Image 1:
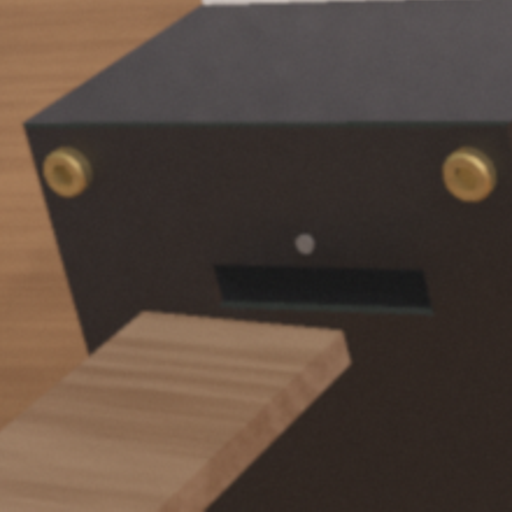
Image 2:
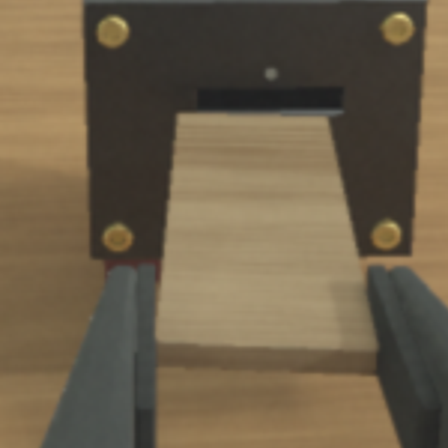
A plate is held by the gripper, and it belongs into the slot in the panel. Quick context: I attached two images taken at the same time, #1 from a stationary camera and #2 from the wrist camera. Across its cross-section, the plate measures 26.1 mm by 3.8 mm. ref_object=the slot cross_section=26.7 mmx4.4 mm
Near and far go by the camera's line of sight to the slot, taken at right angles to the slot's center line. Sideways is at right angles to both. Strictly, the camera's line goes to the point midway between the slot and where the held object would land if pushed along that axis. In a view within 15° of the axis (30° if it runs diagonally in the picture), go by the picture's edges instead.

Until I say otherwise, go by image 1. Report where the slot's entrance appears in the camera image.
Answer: (317, 288)
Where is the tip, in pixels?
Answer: (245, 335)
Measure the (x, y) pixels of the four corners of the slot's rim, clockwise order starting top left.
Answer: (210, 267), (420, 273), (428, 310), (219, 303)
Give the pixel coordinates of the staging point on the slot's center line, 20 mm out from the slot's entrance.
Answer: (210, 391)
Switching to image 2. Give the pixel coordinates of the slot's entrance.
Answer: (270, 101)
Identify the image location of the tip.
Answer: (251, 124)
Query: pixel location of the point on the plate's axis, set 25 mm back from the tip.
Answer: (255, 192)
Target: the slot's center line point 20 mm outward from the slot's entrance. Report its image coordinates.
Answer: (282, 146)
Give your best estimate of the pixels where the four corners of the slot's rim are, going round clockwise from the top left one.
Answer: (197, 90), (343, 89), (342, 111), (197, 113)
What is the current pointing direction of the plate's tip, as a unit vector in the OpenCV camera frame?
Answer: [0.07, -0.31, 0.95]
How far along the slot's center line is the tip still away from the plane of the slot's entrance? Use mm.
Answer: 8 mm
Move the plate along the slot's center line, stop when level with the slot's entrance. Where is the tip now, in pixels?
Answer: (248, 106)
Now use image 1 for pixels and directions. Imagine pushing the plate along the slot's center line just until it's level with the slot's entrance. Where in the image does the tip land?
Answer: (287, 296)
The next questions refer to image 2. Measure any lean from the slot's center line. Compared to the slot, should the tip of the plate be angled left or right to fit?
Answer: Left.
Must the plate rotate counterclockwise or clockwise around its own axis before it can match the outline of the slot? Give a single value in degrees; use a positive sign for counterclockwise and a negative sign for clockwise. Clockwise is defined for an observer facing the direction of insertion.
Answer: 1
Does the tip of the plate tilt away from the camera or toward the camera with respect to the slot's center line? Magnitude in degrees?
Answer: 1° toward
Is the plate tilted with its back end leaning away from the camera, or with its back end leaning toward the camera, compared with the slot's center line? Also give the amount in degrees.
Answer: 1° away
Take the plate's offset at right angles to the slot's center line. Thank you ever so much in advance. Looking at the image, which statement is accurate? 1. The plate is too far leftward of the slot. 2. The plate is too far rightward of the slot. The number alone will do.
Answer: 1
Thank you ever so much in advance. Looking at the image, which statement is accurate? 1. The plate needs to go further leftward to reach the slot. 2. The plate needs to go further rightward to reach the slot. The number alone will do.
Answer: 2
